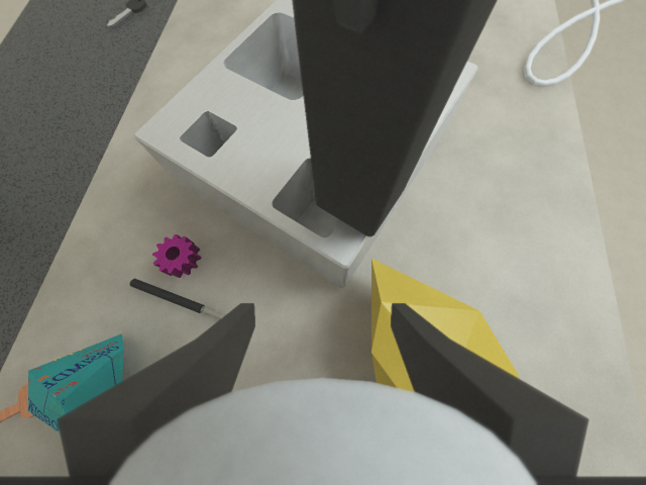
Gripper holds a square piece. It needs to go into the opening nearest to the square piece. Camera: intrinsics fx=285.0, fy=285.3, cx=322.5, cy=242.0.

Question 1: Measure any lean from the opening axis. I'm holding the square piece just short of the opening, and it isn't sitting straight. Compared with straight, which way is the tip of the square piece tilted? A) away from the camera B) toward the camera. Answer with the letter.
A
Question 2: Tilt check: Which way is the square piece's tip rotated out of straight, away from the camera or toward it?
The tip is rotated 2° away from the camera.
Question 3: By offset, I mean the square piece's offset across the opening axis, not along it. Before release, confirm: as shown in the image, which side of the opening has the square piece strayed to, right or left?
Right
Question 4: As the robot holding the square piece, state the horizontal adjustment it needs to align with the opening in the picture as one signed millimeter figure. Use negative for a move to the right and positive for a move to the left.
+25.0 mm
